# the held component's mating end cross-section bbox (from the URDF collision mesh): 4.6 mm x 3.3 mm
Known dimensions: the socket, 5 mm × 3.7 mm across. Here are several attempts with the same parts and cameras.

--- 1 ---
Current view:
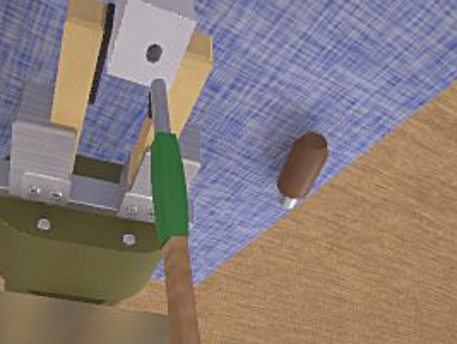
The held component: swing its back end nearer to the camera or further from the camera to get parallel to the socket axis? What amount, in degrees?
18° nearer
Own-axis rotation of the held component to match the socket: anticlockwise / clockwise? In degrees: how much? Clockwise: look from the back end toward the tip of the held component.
4° clockwise
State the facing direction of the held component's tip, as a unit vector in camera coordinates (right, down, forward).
[-0.11, -0.91, 0.40]

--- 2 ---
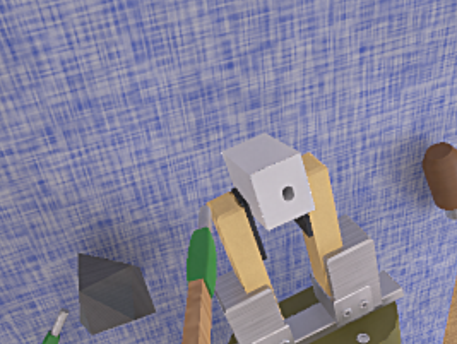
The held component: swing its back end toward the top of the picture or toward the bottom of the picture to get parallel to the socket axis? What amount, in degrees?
5° up
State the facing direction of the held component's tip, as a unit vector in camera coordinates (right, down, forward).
[0.06, -0.49, 0.87]

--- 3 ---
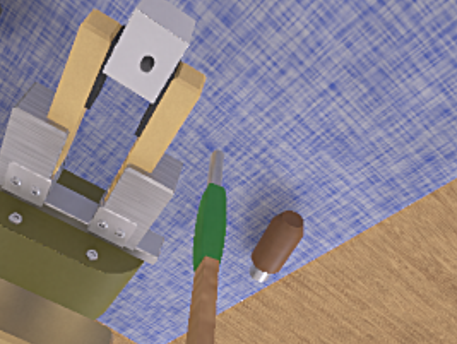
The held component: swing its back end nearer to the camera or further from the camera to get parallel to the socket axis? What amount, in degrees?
10° nearer
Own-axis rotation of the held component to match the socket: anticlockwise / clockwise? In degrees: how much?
10° clockwise
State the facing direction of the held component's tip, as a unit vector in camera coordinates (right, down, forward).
[0.10, -0.71, 0.70]

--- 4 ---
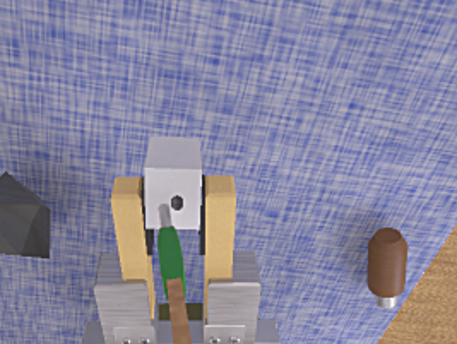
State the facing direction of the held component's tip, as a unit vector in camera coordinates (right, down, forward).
[-0.11, -0.49, 0.86]

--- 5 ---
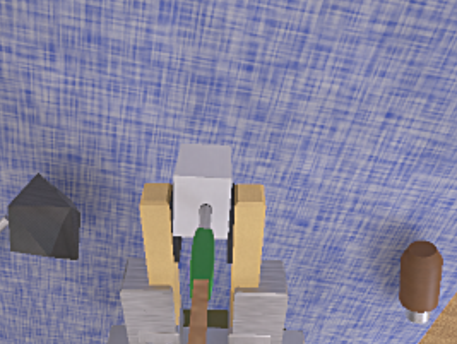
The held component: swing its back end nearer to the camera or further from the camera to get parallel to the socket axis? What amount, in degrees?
0°
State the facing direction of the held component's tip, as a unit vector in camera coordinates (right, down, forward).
[0.06, -0.49, 0.87]

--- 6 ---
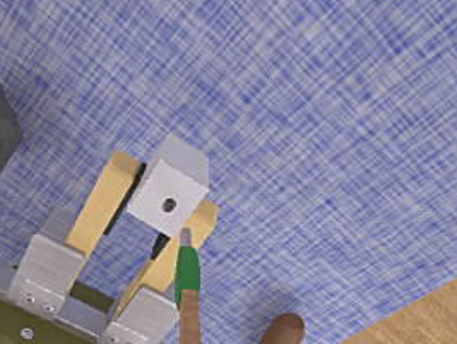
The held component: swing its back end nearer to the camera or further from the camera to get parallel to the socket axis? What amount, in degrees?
5° further
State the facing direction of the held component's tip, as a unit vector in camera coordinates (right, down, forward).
[-0.02, -0.39, 0.92]

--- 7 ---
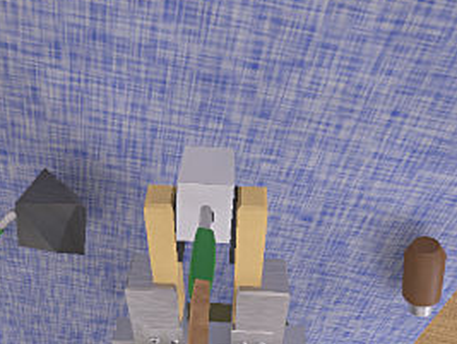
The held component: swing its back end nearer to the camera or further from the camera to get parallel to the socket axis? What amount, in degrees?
3° further
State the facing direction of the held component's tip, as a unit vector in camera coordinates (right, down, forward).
[0.06, -0.49, 0.87]

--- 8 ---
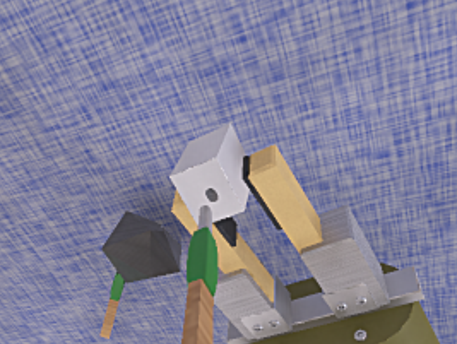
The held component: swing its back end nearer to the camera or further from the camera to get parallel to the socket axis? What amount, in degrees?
7° further
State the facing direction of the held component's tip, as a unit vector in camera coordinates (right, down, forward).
[0.06, -0.49, 0.87]
